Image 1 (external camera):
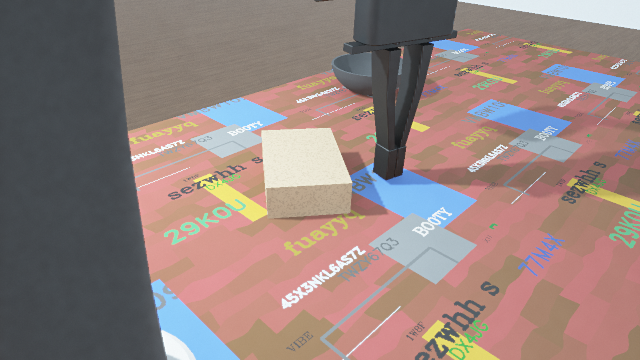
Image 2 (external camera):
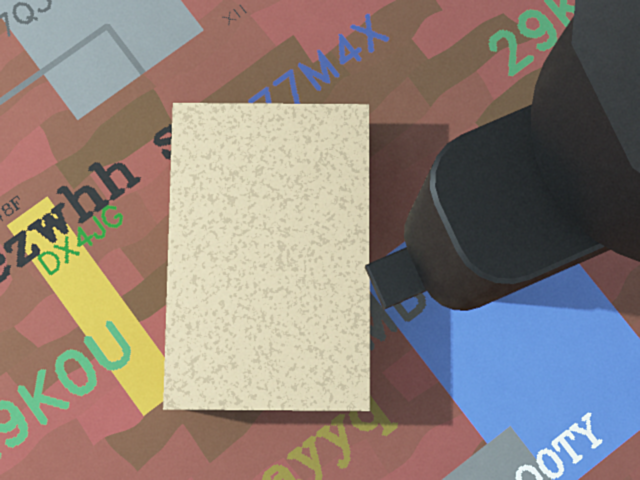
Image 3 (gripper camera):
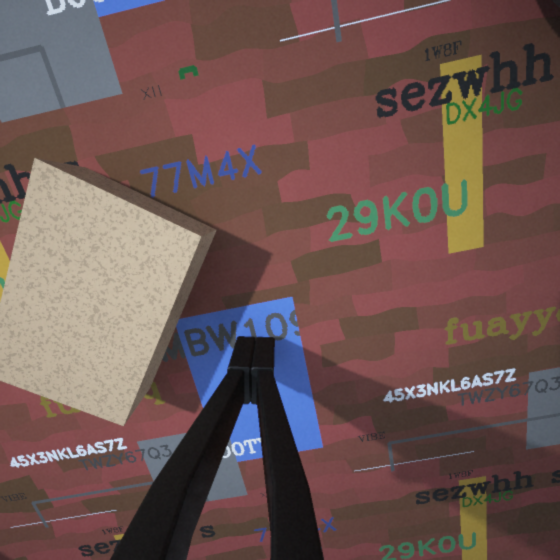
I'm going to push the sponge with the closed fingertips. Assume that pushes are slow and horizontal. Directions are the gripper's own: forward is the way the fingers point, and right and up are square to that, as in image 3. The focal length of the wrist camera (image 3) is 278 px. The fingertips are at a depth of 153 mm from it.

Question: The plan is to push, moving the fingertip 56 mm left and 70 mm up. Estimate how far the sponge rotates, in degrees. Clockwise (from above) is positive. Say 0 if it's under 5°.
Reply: -37

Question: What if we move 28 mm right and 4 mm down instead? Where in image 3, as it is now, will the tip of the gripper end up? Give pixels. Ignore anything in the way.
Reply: (305, 359)

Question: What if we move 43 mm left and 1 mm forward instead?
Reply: (178, 349)
